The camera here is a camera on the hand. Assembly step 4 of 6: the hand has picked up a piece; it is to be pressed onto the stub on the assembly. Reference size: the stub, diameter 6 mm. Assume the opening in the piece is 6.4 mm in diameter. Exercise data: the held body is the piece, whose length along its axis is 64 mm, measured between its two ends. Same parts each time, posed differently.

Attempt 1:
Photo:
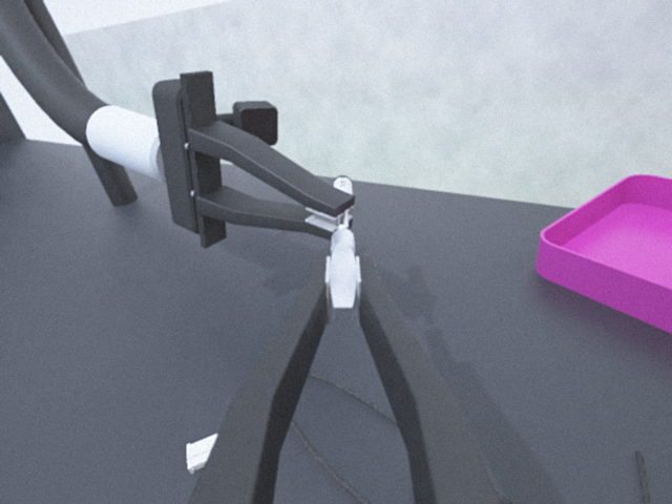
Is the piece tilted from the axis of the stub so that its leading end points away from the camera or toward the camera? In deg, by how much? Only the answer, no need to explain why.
0°
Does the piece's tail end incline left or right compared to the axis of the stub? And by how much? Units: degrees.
0°
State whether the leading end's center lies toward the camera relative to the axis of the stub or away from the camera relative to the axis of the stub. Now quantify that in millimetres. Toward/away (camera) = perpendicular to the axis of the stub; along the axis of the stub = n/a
0.0 mm
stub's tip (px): (342, 230)

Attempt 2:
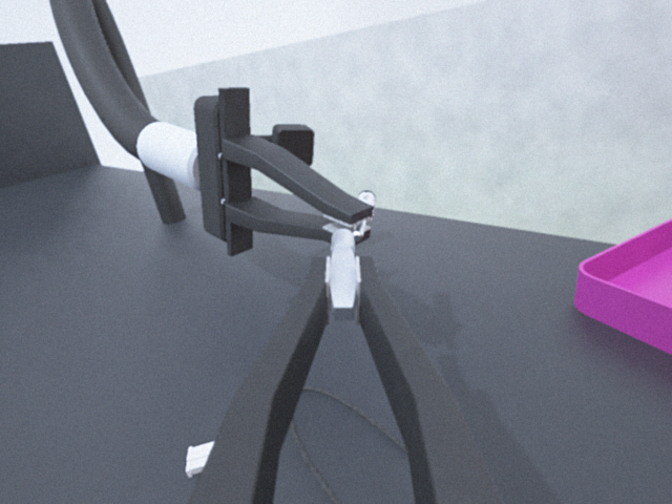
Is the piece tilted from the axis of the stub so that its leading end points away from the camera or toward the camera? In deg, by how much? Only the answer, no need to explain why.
toward, 4°
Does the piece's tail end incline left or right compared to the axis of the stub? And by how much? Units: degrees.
right, 9°
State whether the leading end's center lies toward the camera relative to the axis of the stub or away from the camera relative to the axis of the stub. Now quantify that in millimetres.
toward, 0.1 mm
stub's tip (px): (356, 237)

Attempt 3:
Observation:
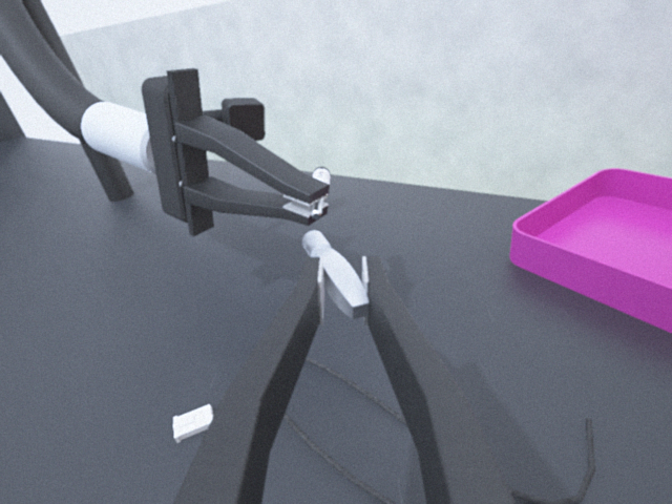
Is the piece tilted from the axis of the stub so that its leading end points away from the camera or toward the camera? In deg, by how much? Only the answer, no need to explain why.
away, 3°
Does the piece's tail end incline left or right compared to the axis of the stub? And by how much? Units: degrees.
right, 21°
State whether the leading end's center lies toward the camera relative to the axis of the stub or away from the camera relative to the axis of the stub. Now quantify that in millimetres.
toward, 0.2 mm
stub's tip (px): (316, 215)

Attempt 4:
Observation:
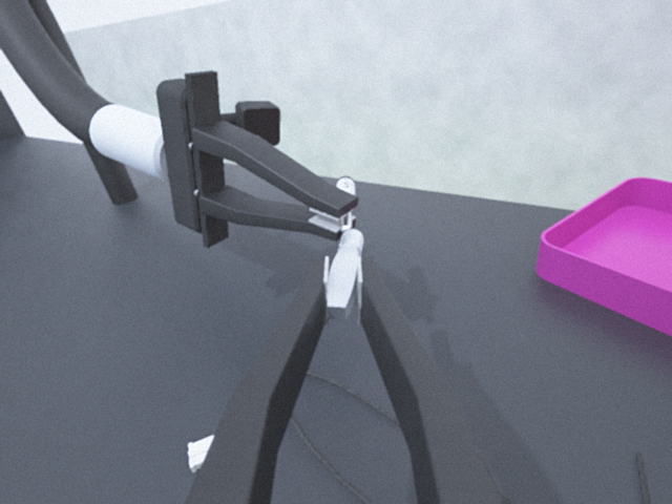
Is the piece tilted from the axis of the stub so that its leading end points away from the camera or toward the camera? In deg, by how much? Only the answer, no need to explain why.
away, 1°
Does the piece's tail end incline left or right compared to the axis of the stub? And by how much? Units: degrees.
left, 7°
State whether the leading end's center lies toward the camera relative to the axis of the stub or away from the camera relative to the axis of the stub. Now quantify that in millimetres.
toward, 0.4 mm
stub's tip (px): (346, 231)

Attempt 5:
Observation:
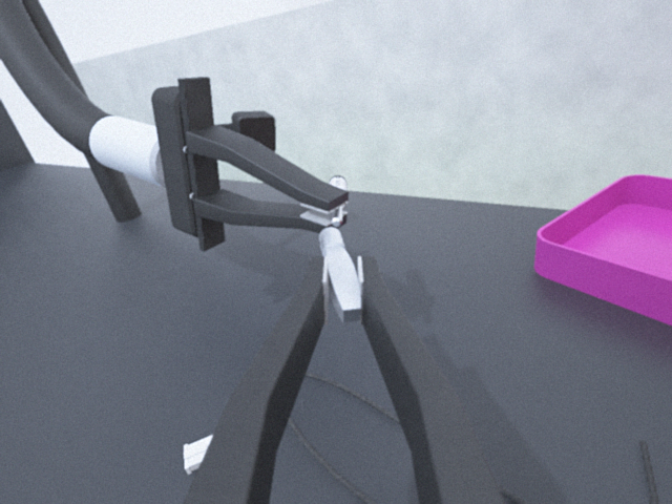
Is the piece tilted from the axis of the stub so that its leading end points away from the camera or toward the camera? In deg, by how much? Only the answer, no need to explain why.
toward, 4°
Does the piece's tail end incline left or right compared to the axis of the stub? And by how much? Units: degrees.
right, 10°
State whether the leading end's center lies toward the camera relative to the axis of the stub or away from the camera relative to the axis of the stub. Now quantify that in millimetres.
away, 1.8 mm
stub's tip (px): (336, 223)
